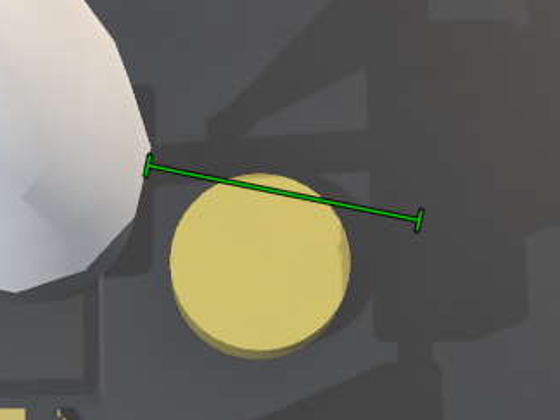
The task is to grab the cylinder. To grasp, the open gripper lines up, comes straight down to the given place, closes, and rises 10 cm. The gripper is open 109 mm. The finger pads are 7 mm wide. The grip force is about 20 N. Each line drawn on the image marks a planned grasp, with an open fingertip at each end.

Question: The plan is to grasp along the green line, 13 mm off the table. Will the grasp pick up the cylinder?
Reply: No
